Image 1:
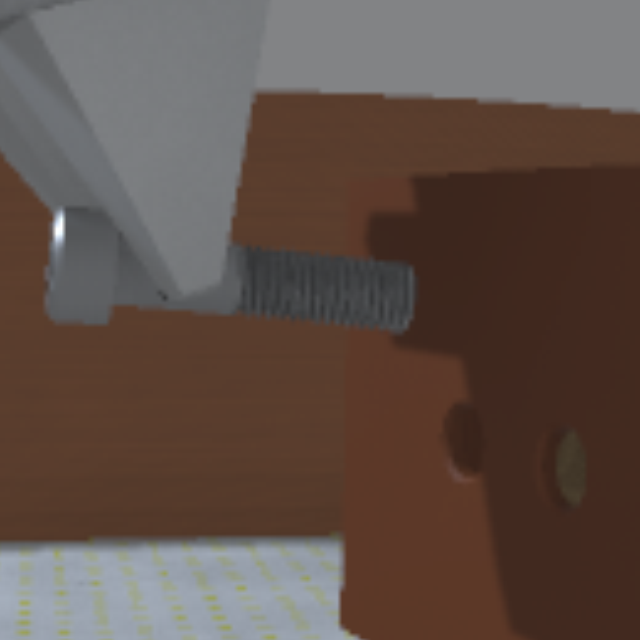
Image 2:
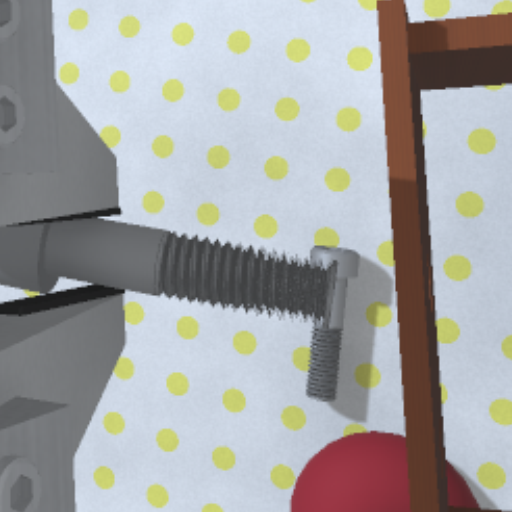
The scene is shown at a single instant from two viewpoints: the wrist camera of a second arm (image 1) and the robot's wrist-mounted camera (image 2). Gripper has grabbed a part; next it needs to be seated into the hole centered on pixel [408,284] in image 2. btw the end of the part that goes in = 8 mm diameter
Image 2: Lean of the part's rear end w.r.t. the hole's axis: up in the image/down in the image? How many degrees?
11 degrees up
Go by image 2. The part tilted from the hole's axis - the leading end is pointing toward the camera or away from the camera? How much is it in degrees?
7 degrees away
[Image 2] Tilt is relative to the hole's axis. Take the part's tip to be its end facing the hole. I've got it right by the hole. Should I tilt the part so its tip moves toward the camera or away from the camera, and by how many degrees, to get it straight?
Tip toward the camera, 7°
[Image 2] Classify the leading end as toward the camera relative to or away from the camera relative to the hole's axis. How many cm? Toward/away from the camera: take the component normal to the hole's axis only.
1.6 cm toward
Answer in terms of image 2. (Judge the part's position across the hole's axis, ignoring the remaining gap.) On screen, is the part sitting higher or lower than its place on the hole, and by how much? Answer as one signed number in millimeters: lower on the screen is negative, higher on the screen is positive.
-1 mm
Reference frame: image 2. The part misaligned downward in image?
Yes
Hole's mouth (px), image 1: (462, 441)
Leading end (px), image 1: (405, 298)
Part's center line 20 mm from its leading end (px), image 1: (227, 278)
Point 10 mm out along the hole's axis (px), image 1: (384, 444)
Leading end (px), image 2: (333, 294)
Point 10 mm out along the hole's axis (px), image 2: (325, 283)
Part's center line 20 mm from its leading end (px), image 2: (157, 262)
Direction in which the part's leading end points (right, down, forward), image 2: [0.95, 0.14, -0.29]
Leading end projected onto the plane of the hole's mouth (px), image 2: (403, 295)
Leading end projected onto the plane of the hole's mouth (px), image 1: (462, 299)
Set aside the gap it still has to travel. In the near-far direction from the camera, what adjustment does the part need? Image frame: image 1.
Move it farther from the camera.
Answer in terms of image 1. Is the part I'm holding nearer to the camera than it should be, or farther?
It's nearer than it should be.
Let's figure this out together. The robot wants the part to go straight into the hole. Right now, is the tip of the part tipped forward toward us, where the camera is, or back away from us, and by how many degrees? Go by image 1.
Forward toward us, 11 degrees.
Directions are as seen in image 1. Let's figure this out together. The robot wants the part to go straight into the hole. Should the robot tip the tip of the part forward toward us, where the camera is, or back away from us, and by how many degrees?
Back away from us, 11 degrees.
